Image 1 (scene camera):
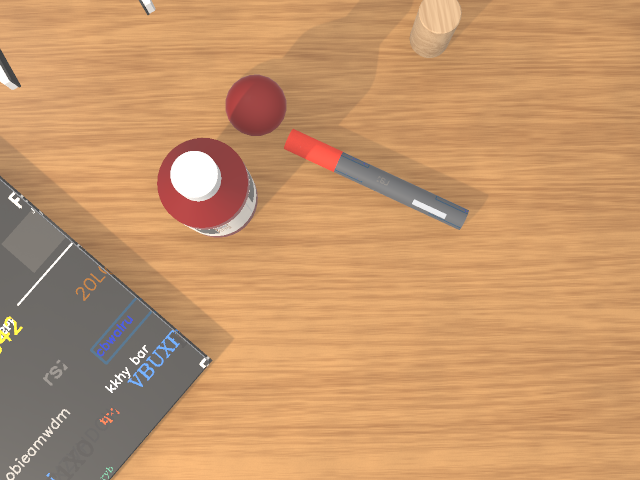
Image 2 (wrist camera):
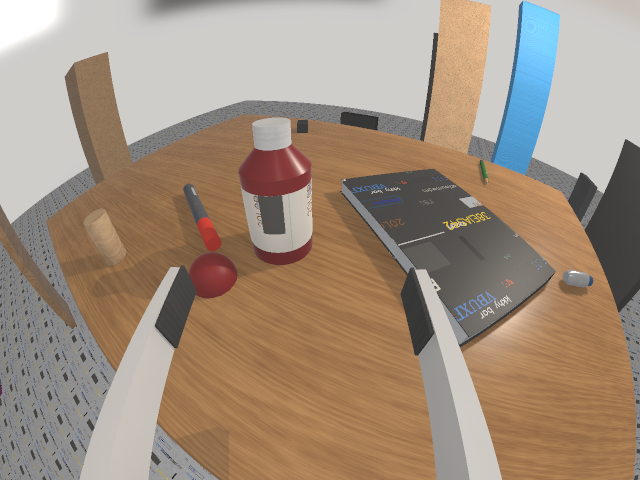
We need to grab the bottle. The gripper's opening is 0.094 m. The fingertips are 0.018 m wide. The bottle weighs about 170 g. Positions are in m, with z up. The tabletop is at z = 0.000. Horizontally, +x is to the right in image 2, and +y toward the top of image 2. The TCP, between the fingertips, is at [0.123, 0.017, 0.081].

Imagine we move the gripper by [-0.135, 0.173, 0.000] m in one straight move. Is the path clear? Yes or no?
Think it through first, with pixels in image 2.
Path of the gripper's tip: [294, 282] to [183, 150]
Height above the table: 0.081 m to 0.081 m
After 0.111 m, a finger hits the bottle at [274, 181].
Answer: No
